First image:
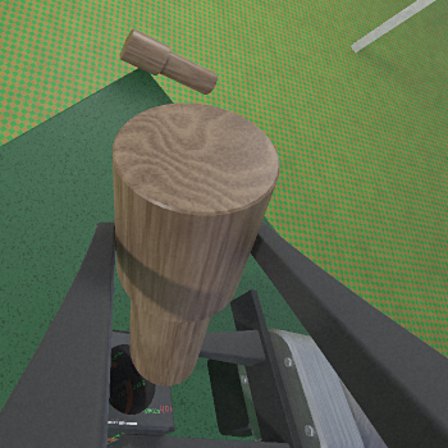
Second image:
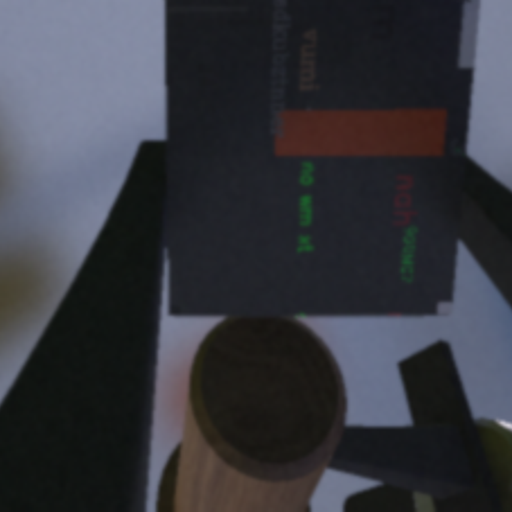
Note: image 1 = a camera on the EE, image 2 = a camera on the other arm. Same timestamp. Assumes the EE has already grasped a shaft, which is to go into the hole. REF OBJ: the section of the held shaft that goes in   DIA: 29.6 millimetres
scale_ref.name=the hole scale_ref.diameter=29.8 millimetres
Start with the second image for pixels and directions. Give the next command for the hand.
Swing the shaft's rear end 7 degrees to the right and 24 degrees toward the viewer, pivoting on its tip. Move the shaft 3.5 mm to the right and 4.0 mm away from the viewer. Then push it straight in.
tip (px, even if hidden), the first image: (163, 349)
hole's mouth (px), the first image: (128, 377)
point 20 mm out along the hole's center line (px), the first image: (147, 365)
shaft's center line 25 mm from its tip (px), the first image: (167, 324)
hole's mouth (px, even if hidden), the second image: (292, 229)
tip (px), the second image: (269, 382)
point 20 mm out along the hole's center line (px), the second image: (289, 324)
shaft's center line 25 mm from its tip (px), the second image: (254, 435)
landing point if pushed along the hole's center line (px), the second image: (272, 240)
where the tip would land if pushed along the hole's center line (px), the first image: (134, 368)
